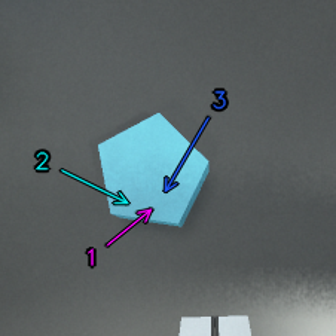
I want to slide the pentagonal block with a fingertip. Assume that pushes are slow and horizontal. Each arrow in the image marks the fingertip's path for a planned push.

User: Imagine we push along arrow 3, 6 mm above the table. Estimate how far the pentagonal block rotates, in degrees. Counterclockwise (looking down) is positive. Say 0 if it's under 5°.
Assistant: -37
